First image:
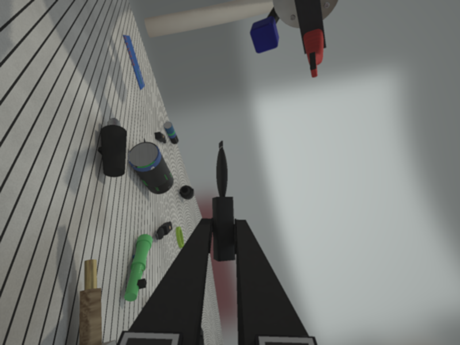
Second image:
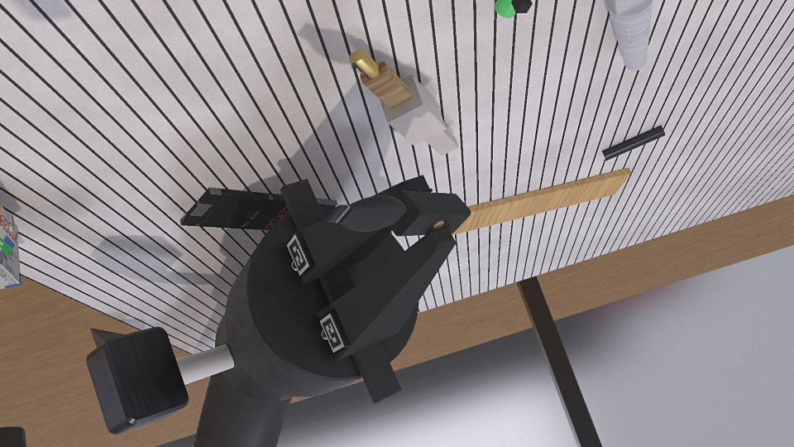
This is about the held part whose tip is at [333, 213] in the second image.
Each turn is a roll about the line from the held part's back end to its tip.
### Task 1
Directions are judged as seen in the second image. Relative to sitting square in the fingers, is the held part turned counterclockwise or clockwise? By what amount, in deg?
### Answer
counterclockwise, 17°
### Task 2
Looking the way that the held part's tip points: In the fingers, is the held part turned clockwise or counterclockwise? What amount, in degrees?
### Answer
clockwise, 17°
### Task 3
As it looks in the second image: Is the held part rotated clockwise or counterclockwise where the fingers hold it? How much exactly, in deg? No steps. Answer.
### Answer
counterclockwise, 17°
